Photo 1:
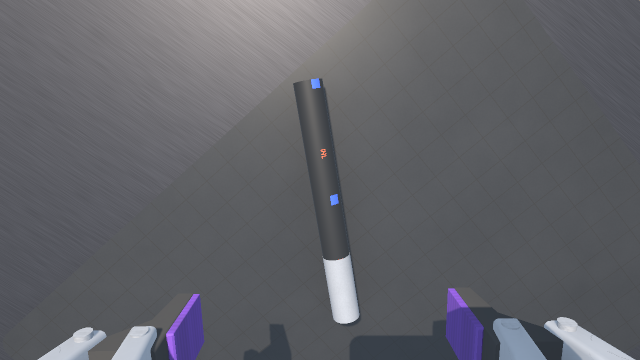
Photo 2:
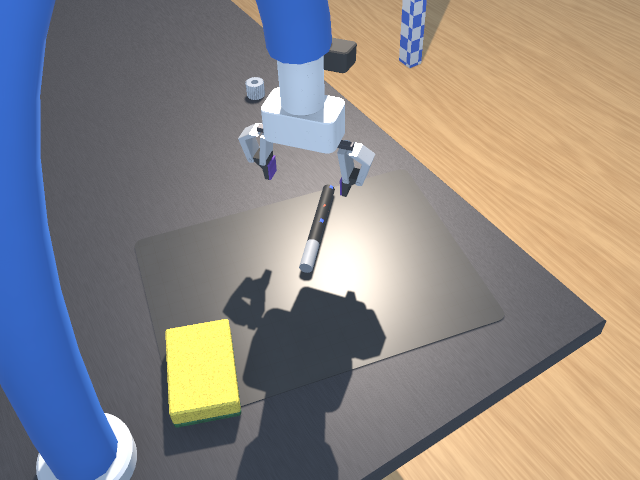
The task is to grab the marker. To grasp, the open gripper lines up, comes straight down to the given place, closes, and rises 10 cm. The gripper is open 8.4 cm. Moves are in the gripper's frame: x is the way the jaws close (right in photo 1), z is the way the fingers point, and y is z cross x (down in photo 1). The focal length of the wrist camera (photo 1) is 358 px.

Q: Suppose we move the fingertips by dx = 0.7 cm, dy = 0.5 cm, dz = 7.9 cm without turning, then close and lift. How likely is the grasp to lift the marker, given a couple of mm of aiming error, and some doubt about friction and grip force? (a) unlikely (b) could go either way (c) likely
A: a
